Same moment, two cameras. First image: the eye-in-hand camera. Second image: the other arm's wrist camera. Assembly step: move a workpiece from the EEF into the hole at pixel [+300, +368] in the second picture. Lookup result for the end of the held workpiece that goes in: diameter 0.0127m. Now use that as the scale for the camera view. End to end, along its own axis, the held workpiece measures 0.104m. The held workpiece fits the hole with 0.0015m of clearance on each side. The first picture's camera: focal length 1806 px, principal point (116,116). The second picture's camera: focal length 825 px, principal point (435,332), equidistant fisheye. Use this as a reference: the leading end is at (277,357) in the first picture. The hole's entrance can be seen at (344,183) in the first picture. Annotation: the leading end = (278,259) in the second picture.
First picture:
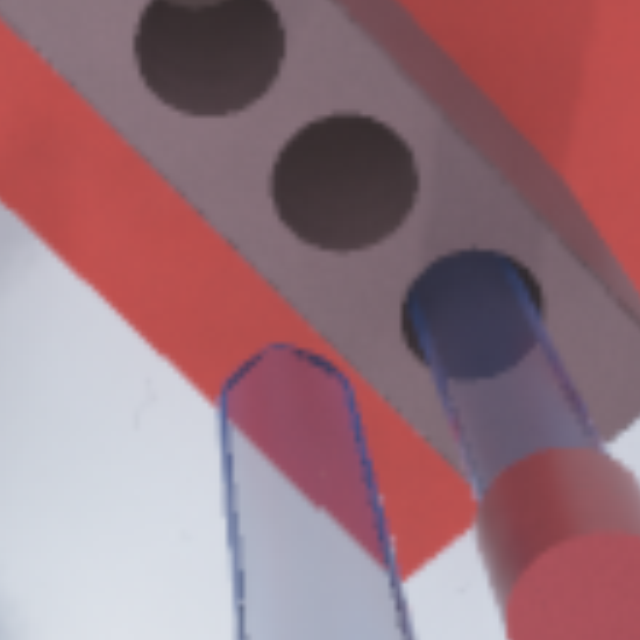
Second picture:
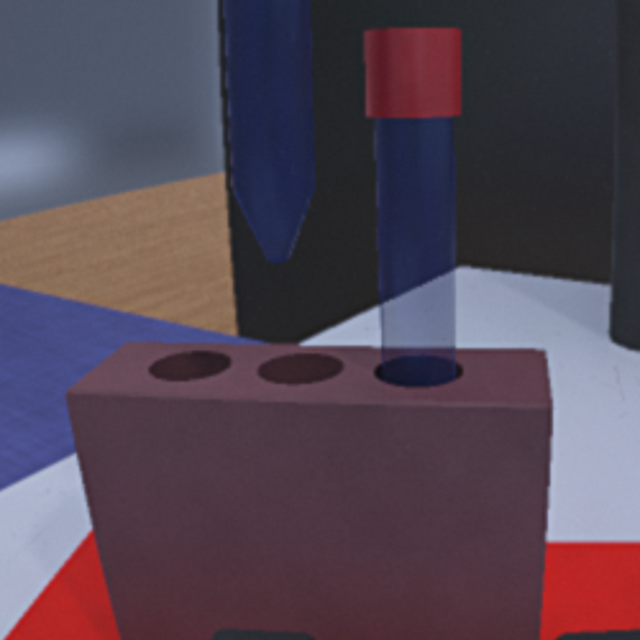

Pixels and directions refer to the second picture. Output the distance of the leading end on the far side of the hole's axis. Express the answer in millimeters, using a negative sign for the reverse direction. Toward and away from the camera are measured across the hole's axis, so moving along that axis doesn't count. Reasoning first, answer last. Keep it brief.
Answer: The second picture: leading end at (278,259), hole at (300,368)
The first picture: leading end at (277,357), hole at (344,183)
Let g be the gap along the axis, d the offset away from the second picture's camera, and s the offset to the right in the second picture
s ≈ -2.5 mm
In the second picture it looks 17.0 mm out along the axis: 0.94 g + 0.35 d = 17.0
In the first picture it looks -11.2 mm across the axis (right is positive): 0.76 d + 0.65 s = -11.2
Solving: g = 22.8 mm, d = -12.6 mm
Answer: -12.6
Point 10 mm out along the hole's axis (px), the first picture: (355,217)
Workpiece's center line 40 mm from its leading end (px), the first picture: (316,587)
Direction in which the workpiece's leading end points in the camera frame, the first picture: [0.01, -0.31, 0.95]
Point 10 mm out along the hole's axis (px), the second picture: (296,314)
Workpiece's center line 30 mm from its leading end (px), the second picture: (268,65)
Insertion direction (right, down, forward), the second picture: [0.01, 0.95, 0.32]
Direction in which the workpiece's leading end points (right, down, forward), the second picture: [0.01, 0.95, 0.32]
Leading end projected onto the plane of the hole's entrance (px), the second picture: (288,396)
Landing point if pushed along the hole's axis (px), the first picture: (261,266)

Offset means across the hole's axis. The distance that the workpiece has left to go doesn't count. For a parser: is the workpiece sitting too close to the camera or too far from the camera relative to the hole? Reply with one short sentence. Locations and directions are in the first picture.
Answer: It is too far from the camera.

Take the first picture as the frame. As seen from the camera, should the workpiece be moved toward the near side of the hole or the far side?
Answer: near
